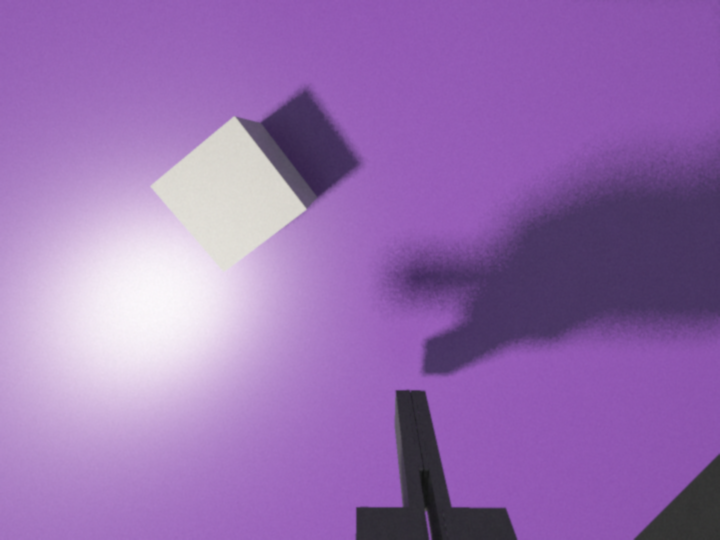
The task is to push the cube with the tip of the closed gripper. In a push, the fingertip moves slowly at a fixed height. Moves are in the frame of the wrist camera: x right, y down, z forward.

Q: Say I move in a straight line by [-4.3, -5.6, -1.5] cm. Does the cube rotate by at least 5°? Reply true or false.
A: false
